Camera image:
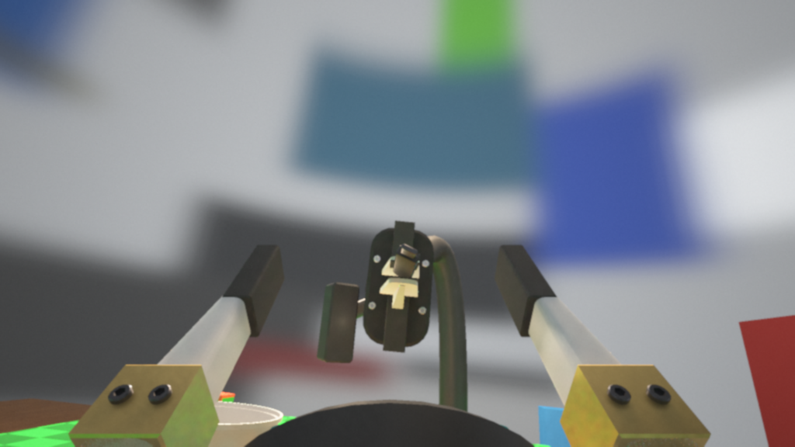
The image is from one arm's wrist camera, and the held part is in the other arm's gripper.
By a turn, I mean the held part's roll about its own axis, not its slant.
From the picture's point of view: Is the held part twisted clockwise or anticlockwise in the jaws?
clockwise
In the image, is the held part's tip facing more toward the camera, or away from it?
toward
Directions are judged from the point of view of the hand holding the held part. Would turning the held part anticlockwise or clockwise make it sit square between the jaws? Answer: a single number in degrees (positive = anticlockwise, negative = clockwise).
-22.0
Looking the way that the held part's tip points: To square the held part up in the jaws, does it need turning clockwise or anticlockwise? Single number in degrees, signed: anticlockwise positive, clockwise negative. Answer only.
-22.0
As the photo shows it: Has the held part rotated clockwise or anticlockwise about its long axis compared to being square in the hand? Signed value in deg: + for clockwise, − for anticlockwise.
+22.0
